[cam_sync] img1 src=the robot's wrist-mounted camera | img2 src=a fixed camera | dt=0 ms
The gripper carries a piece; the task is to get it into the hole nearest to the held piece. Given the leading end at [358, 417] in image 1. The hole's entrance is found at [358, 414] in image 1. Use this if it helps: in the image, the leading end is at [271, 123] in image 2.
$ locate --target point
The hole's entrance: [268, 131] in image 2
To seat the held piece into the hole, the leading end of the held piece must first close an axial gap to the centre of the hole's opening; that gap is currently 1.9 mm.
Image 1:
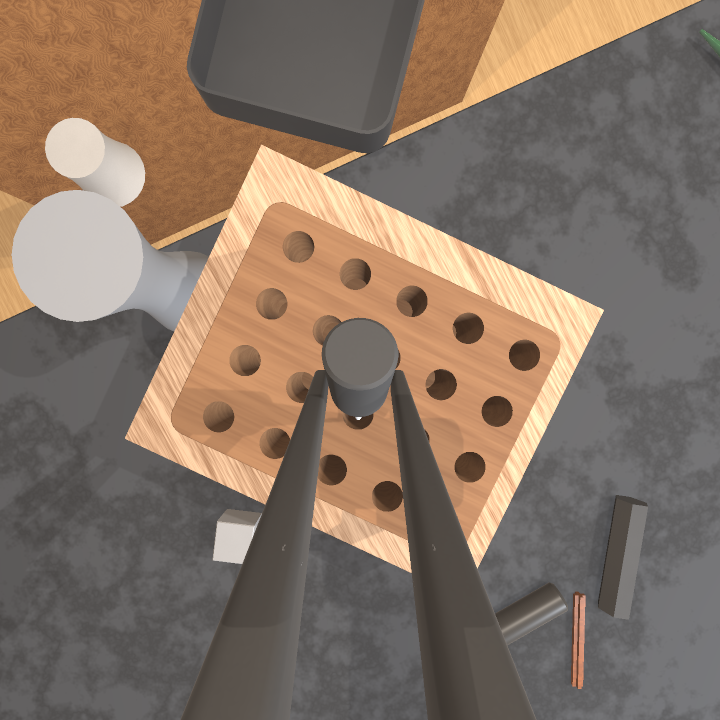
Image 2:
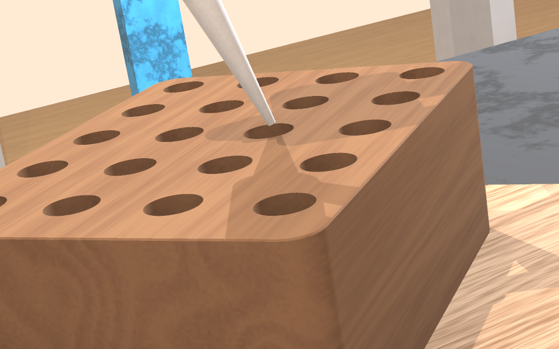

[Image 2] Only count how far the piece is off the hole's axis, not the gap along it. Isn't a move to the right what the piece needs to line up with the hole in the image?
No
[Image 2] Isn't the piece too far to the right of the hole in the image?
Yes
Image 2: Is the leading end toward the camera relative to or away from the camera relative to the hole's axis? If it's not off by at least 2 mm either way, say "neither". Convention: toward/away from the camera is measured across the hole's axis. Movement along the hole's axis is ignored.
neither
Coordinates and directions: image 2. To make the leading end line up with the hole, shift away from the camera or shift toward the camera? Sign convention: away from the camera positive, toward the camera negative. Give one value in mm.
-0.1
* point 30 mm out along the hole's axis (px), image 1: [357, 426]
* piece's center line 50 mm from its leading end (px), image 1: [358, 391]
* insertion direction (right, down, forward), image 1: [0.00, -0.03, 1.00]
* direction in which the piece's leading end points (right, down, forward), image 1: [-0.01, 0.31, 0.95]
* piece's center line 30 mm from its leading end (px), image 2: [219, 29]
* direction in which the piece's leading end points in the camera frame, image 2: [0.47, 0.84, 0.27]
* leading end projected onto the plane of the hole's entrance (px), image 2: [273, 130]
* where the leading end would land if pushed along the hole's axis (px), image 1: [358, 416]
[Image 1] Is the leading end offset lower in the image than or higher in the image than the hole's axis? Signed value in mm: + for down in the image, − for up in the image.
1.3
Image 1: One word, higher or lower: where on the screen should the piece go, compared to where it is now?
higher
